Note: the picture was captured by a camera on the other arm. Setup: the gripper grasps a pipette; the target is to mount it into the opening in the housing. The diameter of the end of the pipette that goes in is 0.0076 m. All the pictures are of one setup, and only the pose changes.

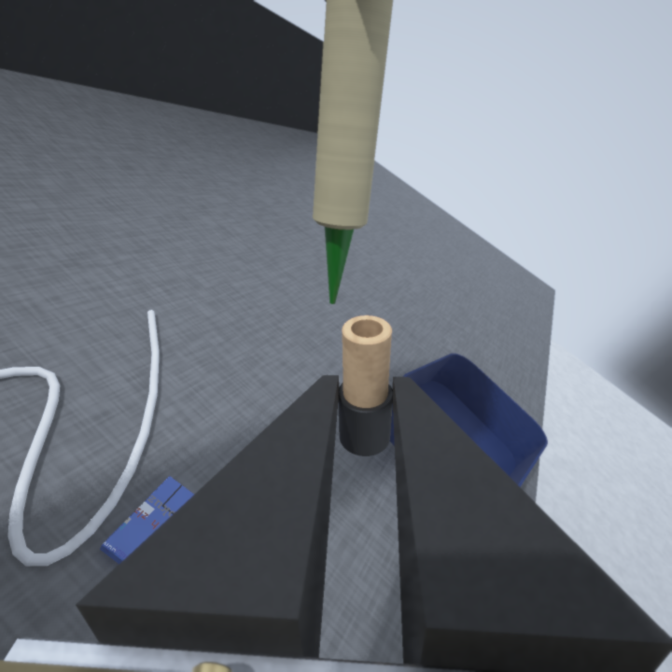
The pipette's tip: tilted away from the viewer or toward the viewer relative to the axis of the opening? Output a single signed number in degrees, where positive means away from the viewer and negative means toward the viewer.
-10
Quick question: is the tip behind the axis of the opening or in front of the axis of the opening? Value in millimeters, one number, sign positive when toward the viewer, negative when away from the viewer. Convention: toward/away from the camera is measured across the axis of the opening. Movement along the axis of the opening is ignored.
-8.1
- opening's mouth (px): (366, 328)

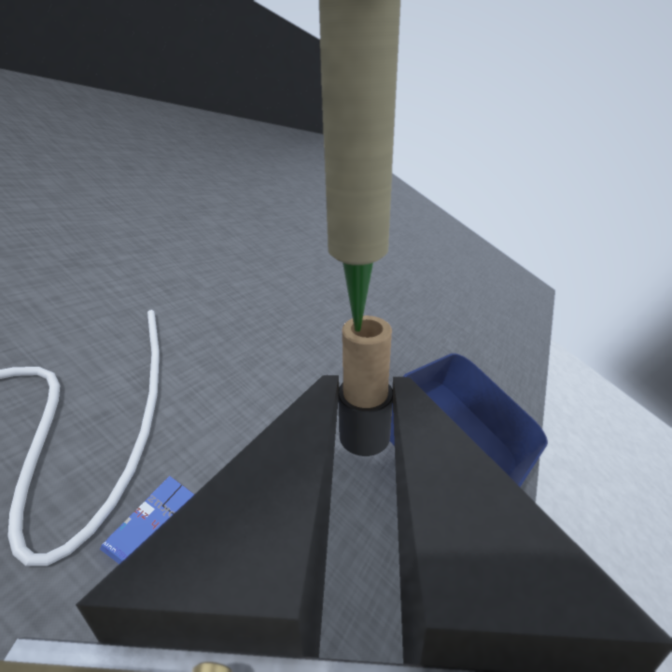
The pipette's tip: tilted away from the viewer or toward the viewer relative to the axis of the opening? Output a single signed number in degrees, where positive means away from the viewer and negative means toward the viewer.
0
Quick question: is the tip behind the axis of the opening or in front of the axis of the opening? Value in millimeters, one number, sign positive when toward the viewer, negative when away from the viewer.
1.1
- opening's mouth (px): (366, 328)

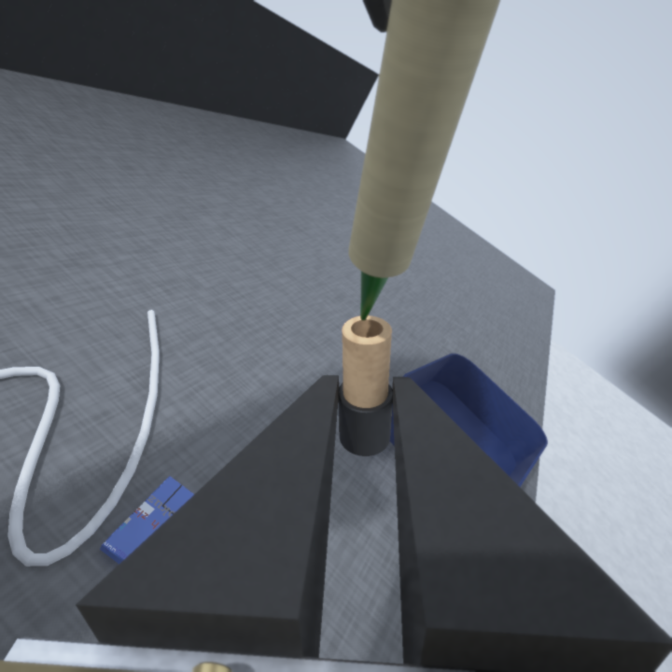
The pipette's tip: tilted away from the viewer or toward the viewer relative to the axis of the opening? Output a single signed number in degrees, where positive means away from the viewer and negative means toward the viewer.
18
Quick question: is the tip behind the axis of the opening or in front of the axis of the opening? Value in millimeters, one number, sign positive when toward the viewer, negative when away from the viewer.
-0.9
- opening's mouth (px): (366, 328)

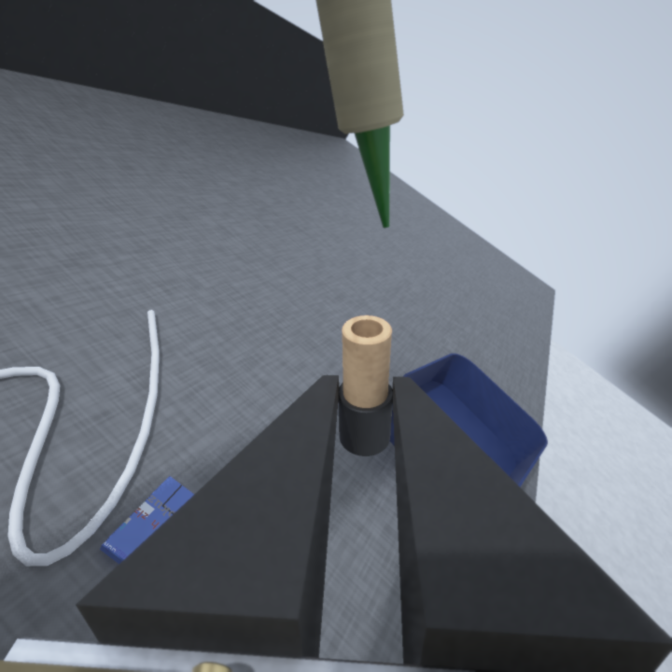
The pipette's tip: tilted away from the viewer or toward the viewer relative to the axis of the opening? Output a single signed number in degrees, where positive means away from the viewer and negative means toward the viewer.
-5
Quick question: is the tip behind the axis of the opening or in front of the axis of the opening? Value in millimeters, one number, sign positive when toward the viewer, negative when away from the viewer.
-4.7
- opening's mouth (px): (366, 328)

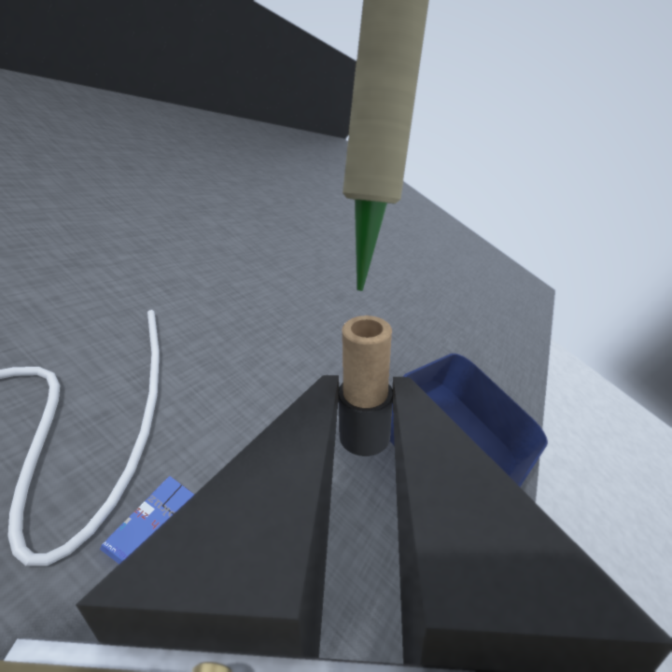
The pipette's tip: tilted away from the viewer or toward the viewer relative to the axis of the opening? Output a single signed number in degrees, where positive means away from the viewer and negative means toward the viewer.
-20
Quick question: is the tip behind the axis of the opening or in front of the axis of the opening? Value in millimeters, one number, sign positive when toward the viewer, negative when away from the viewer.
-1.6
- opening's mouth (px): (366, 328)

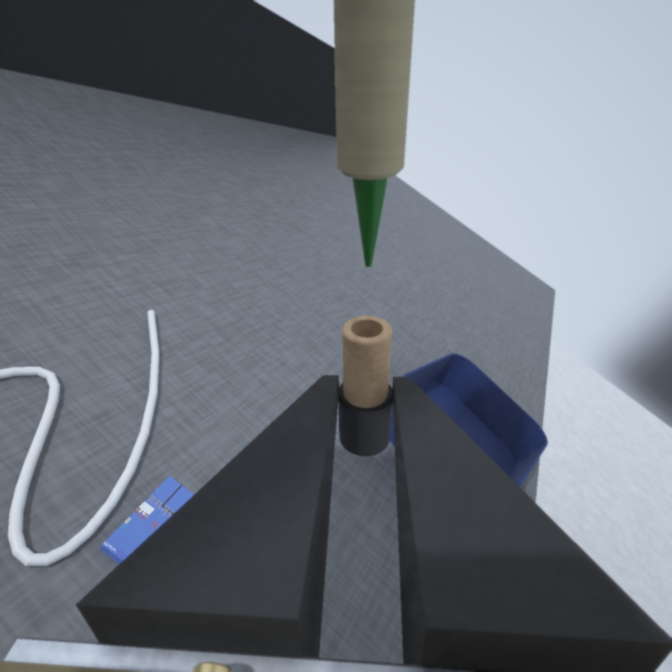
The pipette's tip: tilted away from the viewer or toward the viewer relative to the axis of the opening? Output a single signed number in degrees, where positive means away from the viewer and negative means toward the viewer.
0
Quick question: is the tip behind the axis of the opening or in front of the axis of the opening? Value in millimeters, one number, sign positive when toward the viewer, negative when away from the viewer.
0.0
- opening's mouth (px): (366, 328)

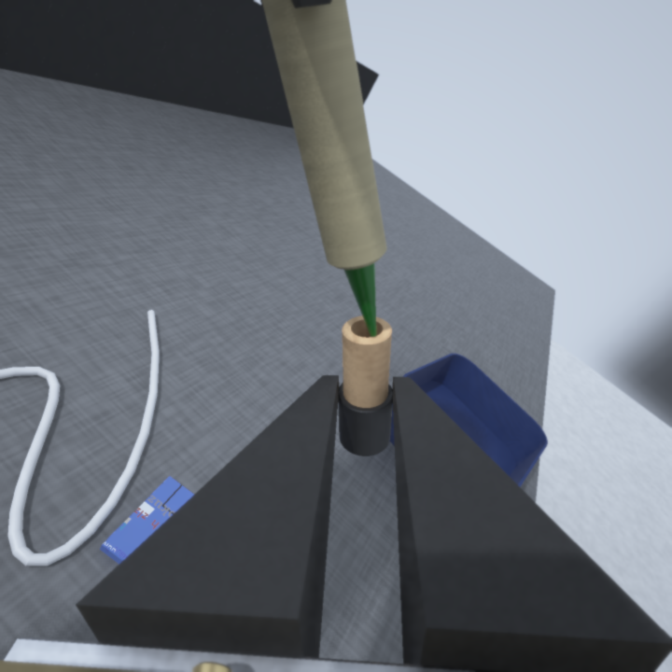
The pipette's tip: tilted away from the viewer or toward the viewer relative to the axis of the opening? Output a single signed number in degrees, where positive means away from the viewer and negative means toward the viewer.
-2
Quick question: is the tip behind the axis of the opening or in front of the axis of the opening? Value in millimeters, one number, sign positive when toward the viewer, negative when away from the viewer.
3.4
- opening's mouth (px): (366, 328)

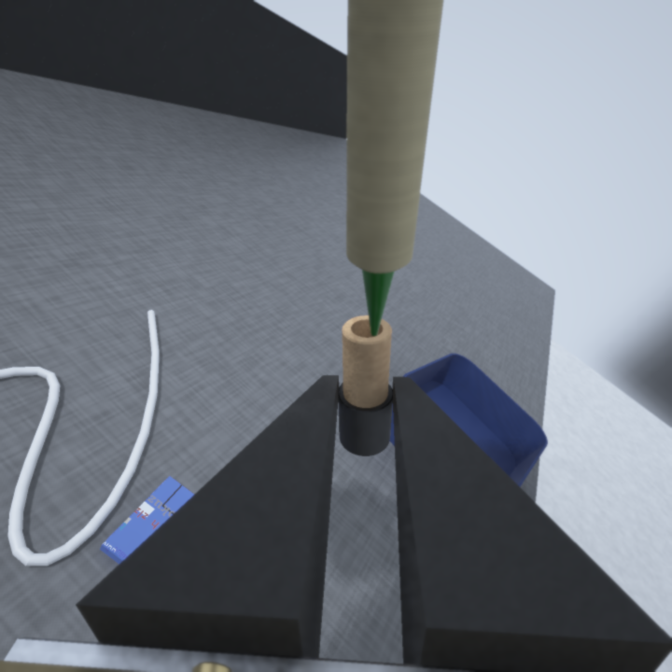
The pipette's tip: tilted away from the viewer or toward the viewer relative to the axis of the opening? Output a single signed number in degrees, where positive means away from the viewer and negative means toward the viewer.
6
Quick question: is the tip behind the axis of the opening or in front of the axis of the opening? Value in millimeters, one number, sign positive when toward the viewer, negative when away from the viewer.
6.4
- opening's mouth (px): (366, 328)
